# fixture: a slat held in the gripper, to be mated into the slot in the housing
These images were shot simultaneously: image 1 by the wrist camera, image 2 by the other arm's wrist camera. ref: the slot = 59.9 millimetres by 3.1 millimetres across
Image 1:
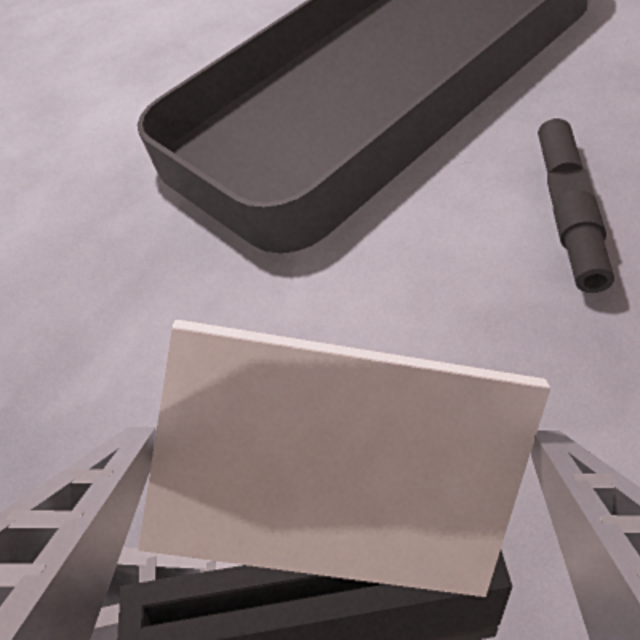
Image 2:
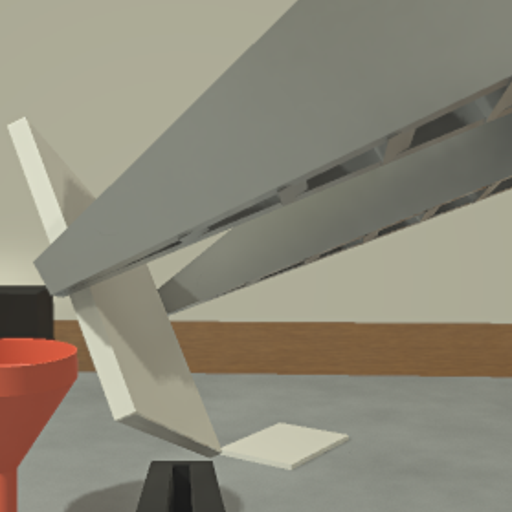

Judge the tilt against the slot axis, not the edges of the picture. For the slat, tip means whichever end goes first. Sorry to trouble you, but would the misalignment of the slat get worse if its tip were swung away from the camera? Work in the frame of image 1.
No

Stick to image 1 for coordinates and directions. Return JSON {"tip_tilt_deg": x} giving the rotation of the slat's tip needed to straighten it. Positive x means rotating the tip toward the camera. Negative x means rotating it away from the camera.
{"tip_tilt_deg": -22}

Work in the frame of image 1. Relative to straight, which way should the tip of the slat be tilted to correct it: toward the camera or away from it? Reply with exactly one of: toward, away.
away

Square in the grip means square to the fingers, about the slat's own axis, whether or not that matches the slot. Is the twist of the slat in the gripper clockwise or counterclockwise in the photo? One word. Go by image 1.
counterclockwise

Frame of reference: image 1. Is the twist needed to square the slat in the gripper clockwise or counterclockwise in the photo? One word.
clockwise

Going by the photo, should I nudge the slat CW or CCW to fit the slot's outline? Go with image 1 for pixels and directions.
Nudge it 10° CCW.

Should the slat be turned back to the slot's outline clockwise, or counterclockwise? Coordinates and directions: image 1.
counterclockwise

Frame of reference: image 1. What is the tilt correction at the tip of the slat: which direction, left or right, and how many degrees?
Right, 13°

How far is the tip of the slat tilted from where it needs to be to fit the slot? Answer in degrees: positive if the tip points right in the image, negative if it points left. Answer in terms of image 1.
-13°

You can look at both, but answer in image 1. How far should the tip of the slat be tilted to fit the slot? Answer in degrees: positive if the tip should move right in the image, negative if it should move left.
+13°
